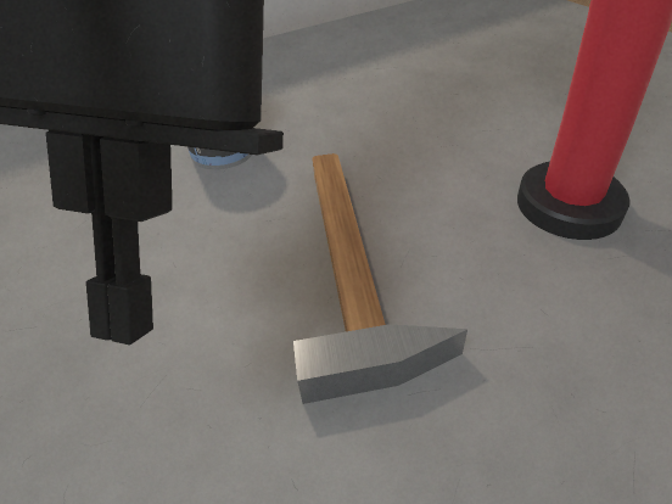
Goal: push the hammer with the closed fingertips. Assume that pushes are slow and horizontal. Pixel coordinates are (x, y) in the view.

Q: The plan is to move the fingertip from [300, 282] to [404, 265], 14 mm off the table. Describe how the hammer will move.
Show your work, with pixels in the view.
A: In the view, it goes mostly right.
The center of mass is at [363, 342].
The push's line passes above the center of mass.
Pushing right, above the center of mass, turns it clockwise.
Answer: It slides, and turns clockwise by about 40° (seen from above).
